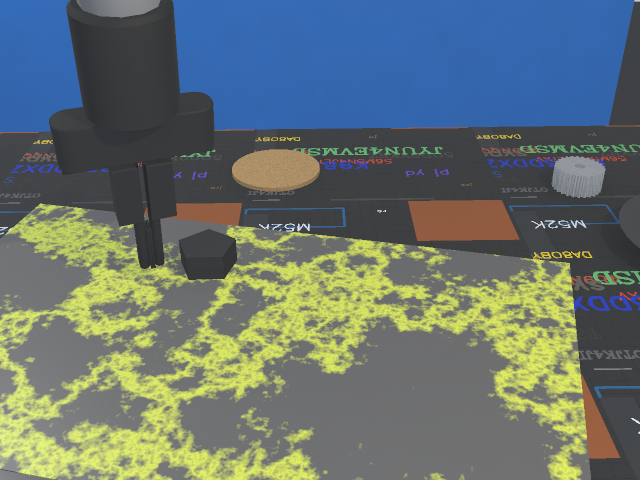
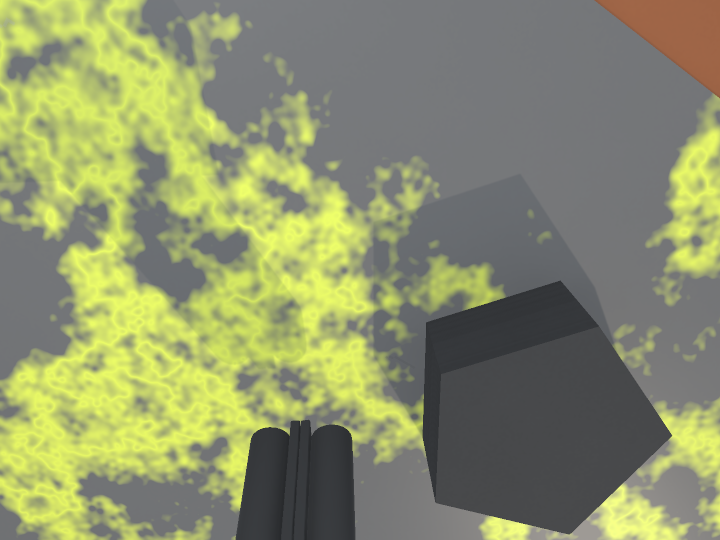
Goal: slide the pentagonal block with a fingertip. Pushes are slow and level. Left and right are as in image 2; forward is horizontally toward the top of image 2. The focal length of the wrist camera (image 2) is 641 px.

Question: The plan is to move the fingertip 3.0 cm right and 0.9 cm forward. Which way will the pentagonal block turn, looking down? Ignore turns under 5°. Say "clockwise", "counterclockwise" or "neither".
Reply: clockwise
